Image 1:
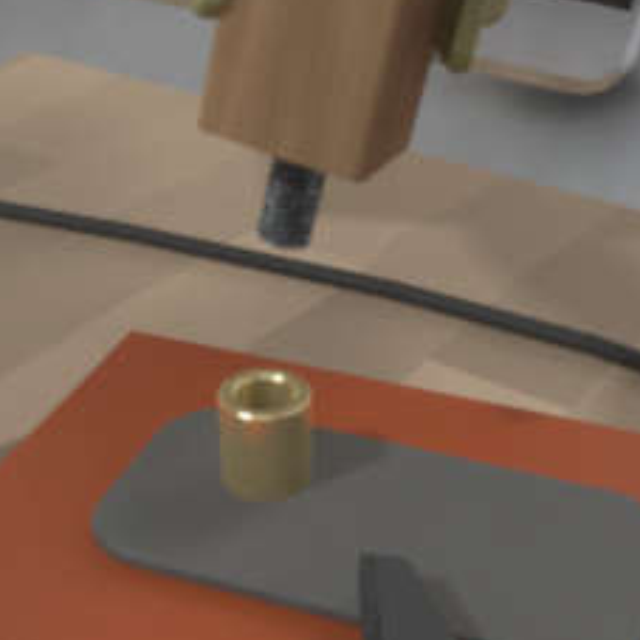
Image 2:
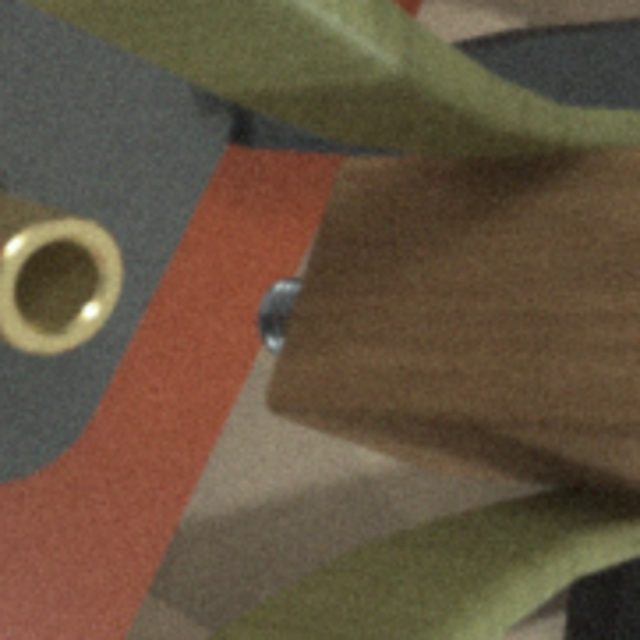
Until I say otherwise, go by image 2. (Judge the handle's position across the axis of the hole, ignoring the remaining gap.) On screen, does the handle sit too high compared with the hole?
Yes

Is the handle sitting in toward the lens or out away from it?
out

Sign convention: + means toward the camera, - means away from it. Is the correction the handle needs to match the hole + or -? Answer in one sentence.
The correction is +.

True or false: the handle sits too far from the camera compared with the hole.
True

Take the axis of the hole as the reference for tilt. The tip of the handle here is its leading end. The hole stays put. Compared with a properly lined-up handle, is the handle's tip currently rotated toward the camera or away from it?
The tip is rotated 8° away from the camera.

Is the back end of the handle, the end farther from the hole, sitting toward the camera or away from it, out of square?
Toward the camera

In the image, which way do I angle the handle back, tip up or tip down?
Tip up

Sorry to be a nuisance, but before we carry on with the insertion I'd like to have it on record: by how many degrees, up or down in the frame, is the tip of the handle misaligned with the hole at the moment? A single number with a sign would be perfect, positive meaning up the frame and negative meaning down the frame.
-11°
